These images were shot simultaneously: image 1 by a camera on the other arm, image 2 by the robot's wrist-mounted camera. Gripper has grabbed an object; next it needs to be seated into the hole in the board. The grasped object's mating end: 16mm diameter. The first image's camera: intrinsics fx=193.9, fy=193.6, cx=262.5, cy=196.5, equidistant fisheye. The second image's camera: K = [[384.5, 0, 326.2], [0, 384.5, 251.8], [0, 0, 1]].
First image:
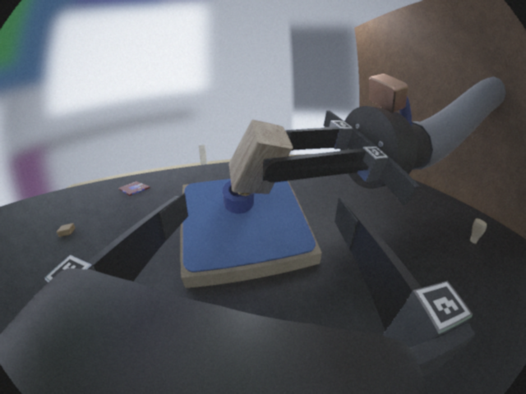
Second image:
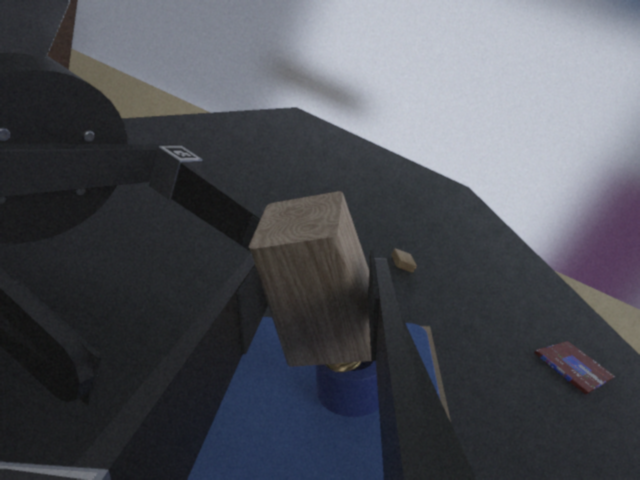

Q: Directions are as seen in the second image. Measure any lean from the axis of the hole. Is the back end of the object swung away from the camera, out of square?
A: No
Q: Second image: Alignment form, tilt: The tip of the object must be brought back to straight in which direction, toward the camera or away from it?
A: The tip must be brought back 15° toward the camera.
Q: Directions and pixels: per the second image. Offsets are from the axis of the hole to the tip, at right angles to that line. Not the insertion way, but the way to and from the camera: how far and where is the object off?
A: 3.6 mm too close to the camera
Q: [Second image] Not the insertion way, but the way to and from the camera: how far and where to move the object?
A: 3.6 mm farther from the camera
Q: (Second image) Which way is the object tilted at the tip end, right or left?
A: Right
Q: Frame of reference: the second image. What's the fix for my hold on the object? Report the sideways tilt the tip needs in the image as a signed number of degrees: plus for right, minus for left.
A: -11°
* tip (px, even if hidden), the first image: x=243, y=188
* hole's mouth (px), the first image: x=238, y=189
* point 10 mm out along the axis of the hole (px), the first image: x=238, y=180
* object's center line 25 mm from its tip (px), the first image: x=252, y=170
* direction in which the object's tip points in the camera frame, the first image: [-0.37, 0.55, 0.75]
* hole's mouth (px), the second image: x=351, y=355
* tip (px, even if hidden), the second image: x=344, y=356
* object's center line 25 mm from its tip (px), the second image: x=328, y=309
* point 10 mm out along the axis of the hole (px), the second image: x=351, y=333
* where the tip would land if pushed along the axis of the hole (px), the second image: x=344, y=361
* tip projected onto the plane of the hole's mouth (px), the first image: x=243, y=190
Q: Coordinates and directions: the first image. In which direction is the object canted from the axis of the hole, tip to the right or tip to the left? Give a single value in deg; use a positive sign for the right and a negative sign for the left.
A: -17
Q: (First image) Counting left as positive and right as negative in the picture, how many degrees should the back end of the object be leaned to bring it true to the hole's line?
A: 17°
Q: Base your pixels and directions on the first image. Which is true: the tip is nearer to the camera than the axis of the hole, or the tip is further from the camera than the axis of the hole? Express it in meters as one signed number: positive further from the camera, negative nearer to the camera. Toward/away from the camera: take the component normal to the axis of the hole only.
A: -0.0021
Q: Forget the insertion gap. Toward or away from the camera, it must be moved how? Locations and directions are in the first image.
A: Away from the camera
